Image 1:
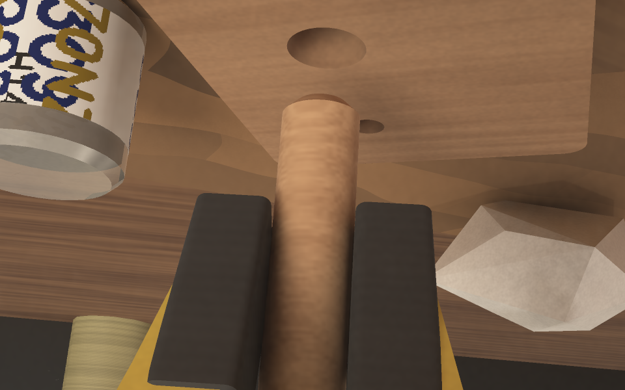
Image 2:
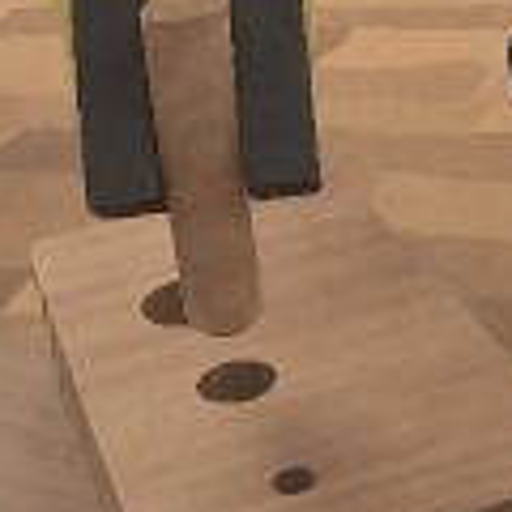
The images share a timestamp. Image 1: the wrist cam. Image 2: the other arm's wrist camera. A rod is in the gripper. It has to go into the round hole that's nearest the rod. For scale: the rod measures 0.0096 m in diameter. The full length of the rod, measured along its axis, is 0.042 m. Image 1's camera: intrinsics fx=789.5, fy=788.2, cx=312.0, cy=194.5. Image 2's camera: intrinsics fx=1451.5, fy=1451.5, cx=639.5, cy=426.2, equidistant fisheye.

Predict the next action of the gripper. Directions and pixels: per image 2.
It's lined up and straight, so slide it straight in.
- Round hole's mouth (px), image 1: (326, 49)
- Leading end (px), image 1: (322, 105)
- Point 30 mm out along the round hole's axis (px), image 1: (310, 278)
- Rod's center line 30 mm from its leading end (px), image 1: (304, 349)
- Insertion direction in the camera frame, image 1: [0.07, -0.94, 0.34]
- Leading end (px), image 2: (227, 324)
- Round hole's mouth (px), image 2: (236, 381)
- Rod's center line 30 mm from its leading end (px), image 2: (193, 92)
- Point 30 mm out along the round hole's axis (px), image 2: (202, 158)
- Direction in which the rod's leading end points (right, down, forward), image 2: [-0.01, 0.83, 0.56]
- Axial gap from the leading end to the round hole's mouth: 8.1 mm
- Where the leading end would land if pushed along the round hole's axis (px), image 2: (236, 380)
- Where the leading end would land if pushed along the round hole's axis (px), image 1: (326, 48)
